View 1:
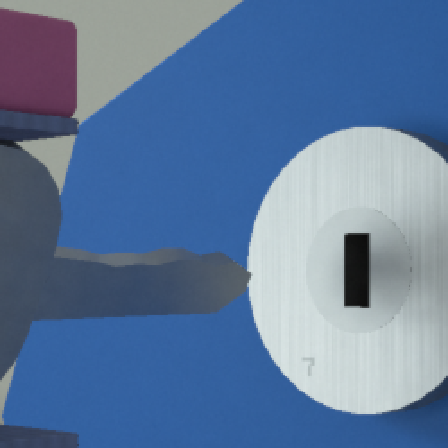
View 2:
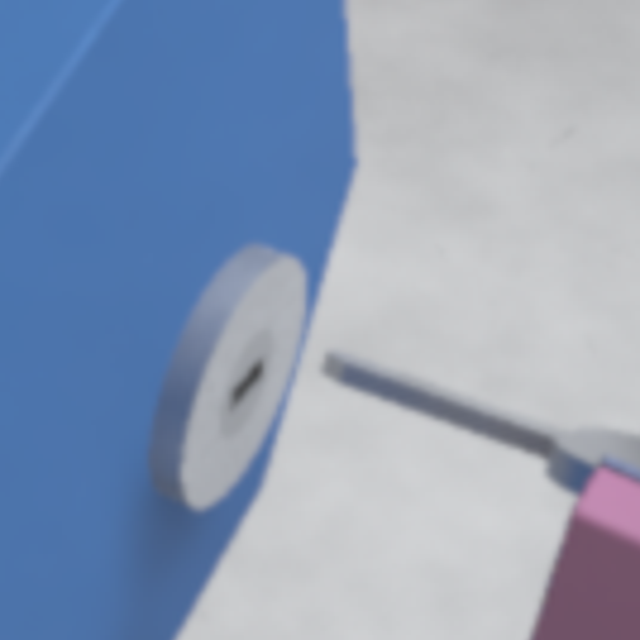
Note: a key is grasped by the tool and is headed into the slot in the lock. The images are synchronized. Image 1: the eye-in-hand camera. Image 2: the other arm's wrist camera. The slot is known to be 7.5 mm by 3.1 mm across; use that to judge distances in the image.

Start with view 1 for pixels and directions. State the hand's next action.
Tilt the key's tail end 2.7 degrees closer to the camera, pivoting on its tip. Turn it 28.9 degrees counterclockwise, as seen from its tail end. Shift the key 0.001 m up in the image and 0.007 m closer to the camera. Then guide it straight in.
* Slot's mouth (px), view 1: (357, 270)
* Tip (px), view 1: (241, 277)
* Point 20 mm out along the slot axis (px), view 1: (222, 269)
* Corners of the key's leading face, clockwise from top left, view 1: (236, 262), (252, 273), (245, 291), (230, 280)
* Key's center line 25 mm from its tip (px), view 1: (44, 281)
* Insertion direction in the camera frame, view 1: [0.78, 0.00, 0.63]
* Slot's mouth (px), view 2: (246, 383)
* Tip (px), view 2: (327, 361)
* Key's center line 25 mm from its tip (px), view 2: (551, 442)
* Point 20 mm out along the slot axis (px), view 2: (416, 451)
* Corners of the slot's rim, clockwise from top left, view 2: (263, 353), (260, 376), (229, 413), (232, 390)
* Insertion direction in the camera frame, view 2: [-0.88, -0.33, 0.34]
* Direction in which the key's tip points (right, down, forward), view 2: [-0.88, -0.30, 0.38]
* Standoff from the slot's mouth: 0.009 m
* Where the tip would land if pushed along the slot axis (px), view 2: (250, 331)
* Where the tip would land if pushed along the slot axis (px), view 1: (298, 277)
